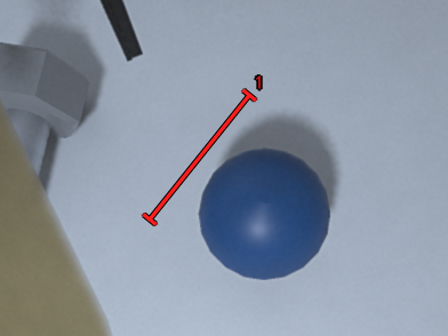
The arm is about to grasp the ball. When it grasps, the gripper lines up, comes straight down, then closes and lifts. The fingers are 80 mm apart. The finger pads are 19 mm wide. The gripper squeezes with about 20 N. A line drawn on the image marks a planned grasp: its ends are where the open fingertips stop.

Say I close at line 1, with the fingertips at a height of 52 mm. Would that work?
No
